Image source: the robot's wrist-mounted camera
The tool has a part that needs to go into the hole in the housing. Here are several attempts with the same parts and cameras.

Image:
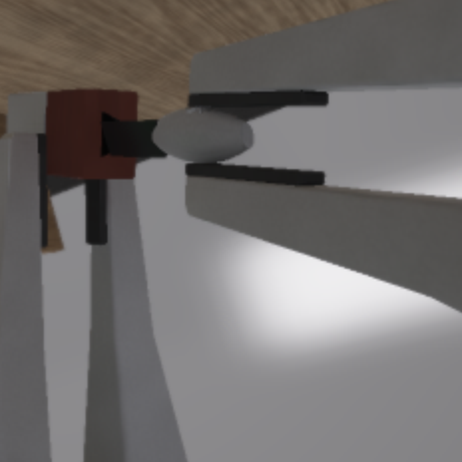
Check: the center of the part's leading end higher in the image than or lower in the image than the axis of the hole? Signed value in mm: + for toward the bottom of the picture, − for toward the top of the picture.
0.3
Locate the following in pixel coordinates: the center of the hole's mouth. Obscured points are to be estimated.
[110, 134]
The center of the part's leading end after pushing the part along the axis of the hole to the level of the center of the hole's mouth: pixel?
[110, 136]

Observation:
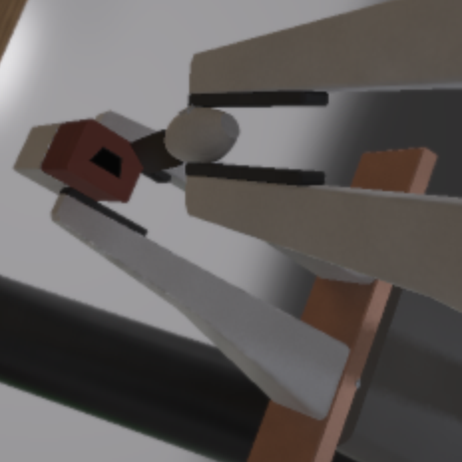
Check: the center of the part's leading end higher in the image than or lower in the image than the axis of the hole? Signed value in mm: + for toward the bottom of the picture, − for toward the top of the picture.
-1.0
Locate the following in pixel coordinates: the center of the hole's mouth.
[108, 161]
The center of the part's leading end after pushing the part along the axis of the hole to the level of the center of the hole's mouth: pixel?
[99, 157]

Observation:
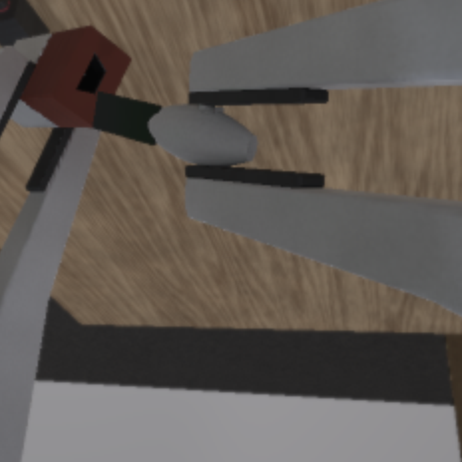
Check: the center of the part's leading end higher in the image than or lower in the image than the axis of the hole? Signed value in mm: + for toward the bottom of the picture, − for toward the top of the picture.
6.8
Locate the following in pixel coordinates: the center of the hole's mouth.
[93, 76]
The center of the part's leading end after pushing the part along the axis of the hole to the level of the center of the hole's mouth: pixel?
[76, 110]

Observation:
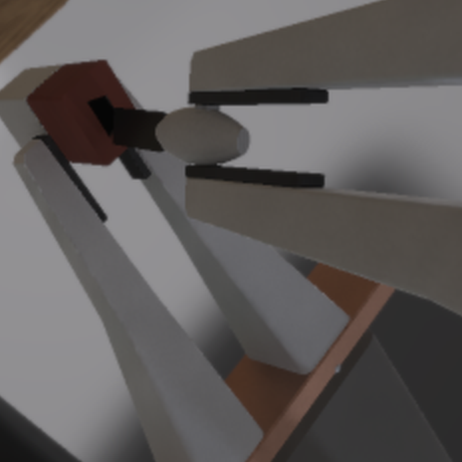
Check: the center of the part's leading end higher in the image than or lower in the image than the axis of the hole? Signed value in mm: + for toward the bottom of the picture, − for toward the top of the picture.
2.6
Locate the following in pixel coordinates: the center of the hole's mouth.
[105, 113]
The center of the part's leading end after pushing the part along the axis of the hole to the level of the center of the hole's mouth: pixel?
[114, 125]

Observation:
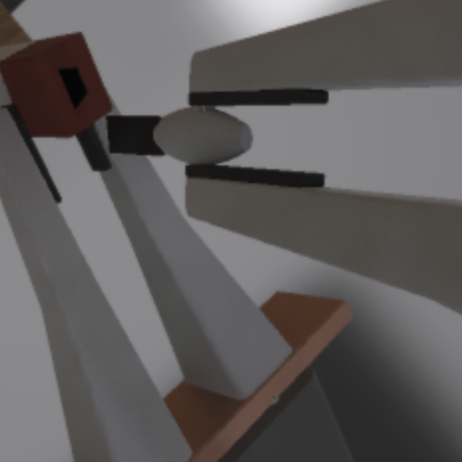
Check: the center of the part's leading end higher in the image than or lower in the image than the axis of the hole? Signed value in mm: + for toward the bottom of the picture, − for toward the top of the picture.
10.0
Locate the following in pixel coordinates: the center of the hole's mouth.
[74, 84]
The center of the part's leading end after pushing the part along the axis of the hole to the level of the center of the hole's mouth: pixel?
[99, 133]

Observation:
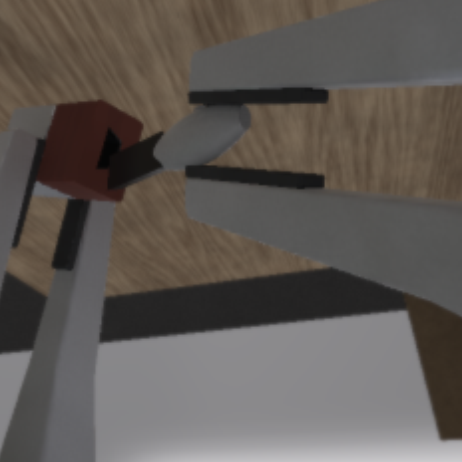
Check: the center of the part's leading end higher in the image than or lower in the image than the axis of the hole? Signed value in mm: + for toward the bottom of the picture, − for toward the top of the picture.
4.9
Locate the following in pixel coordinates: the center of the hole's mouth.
[110, 151]
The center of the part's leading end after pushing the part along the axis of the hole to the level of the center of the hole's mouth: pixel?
[104, 175]

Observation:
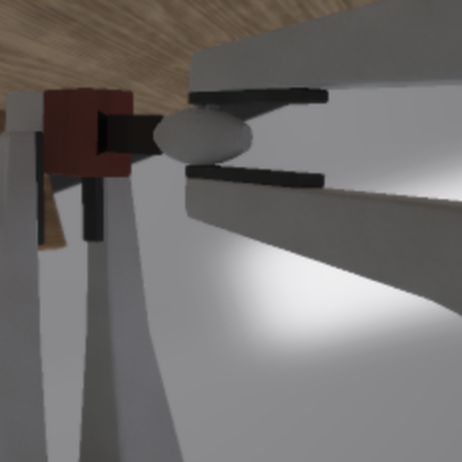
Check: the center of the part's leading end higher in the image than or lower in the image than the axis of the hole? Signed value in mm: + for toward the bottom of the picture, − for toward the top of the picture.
0.0
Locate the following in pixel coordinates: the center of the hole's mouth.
[106, 133]
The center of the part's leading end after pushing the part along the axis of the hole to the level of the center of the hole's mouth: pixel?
[106, 133]

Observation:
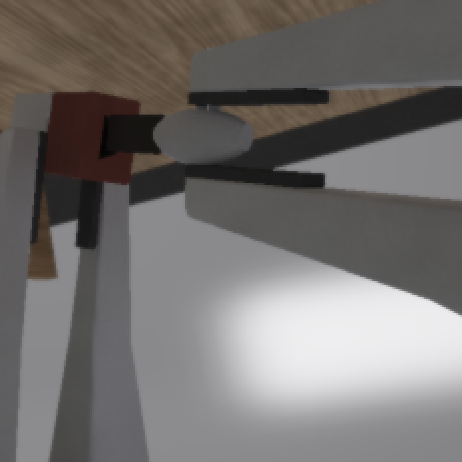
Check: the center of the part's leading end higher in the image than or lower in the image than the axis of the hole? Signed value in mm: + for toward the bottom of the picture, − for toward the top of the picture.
-1.1
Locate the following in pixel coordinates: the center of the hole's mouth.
[110, 138]
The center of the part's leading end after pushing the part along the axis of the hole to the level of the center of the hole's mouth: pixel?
[105, 133]
